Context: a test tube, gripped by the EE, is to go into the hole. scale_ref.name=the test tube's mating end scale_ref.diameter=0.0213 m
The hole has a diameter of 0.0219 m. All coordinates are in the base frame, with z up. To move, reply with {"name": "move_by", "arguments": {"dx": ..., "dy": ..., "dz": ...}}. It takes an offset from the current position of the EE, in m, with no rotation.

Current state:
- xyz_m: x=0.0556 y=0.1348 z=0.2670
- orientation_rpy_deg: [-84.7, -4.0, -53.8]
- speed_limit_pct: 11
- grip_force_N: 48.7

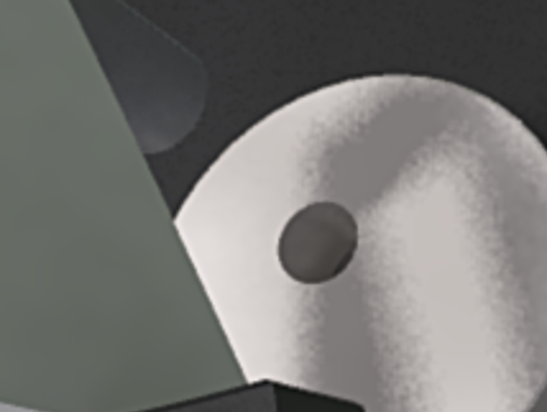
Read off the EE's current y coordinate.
0.1348 m

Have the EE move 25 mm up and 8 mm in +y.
{"name": "move_by", "arguments": {"dx": 0.0000, "dy": 0.0080, "dz": 0.0250}}
